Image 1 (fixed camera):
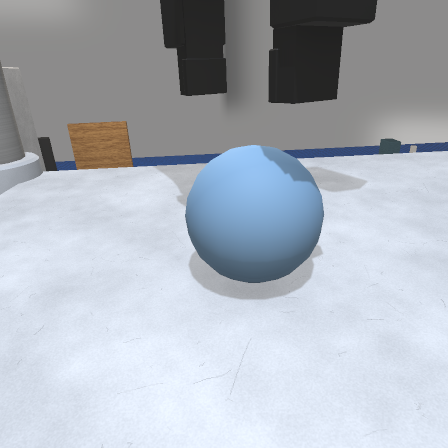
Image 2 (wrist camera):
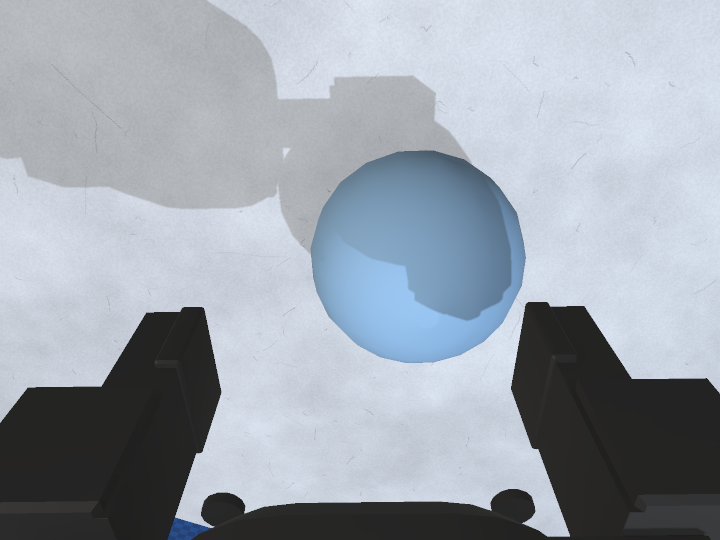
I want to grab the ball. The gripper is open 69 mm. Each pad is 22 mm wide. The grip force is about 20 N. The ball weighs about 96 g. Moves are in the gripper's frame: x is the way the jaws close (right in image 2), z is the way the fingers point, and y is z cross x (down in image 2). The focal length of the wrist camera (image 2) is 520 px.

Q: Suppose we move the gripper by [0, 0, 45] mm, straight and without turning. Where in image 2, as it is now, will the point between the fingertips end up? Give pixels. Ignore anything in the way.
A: [363, 254]

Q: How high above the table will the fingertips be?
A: 43 mm

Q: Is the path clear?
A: No

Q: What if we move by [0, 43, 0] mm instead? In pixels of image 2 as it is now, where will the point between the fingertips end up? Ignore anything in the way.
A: [367, 475]

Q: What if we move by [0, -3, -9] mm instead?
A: [365, 364]
